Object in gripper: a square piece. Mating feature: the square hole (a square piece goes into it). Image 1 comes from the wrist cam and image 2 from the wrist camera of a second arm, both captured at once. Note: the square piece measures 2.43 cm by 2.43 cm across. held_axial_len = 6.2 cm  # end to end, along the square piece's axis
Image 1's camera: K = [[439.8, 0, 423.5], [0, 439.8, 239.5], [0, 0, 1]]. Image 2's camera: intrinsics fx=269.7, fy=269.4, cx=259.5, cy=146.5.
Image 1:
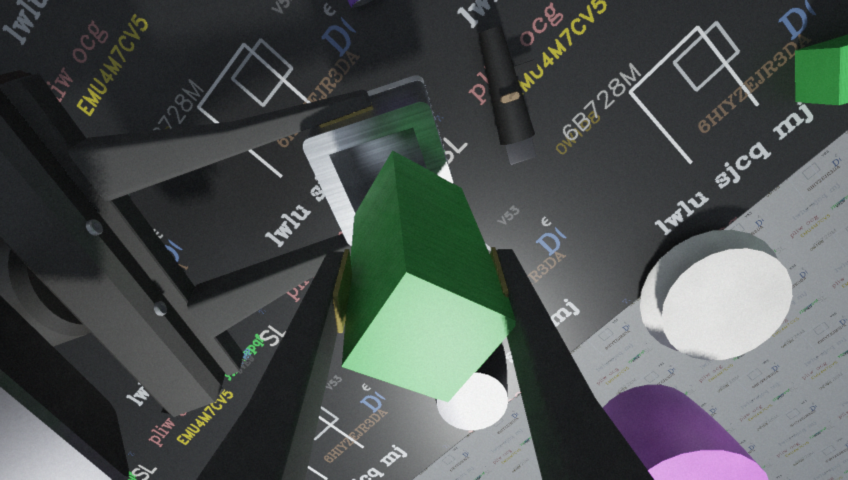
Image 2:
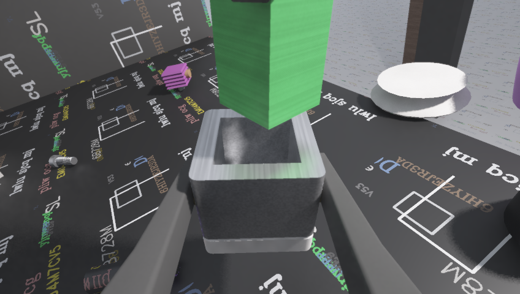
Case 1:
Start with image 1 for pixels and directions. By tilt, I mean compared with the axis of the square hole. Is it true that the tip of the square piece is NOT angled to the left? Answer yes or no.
no
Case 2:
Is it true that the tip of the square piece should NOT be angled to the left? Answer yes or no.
yes
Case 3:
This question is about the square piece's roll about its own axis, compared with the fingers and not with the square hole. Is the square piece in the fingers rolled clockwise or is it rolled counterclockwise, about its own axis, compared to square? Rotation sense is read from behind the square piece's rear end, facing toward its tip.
Clockwise
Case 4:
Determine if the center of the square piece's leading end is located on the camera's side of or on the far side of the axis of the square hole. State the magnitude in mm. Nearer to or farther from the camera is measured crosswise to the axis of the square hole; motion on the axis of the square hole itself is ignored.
3 mm to the far side
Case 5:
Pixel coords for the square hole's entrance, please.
(385, 180)
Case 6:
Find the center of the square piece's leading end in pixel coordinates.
(407, 202)
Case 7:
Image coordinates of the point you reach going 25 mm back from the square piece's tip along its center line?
(413, 243)
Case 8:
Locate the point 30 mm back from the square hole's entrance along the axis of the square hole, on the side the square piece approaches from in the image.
(383, 226)
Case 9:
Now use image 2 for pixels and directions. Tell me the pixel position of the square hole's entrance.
(256, 137)
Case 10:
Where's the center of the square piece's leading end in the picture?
(269, 103)
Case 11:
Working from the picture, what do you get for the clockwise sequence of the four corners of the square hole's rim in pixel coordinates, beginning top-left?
(220, 117), (291, 116), (301, 162), (212, 164)
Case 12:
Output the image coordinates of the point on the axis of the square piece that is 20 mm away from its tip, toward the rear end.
(270, 43)
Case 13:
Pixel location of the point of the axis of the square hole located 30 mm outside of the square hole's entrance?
(255, 52)
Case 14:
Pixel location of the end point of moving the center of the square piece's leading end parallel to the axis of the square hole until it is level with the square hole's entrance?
(268, 128)
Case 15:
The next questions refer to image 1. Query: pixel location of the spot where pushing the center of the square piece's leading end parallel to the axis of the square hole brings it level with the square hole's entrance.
(406, 188)
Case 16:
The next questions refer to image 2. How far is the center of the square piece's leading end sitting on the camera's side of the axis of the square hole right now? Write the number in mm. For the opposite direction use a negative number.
-6
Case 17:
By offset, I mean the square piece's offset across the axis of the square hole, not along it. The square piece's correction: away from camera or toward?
Toward the camera.
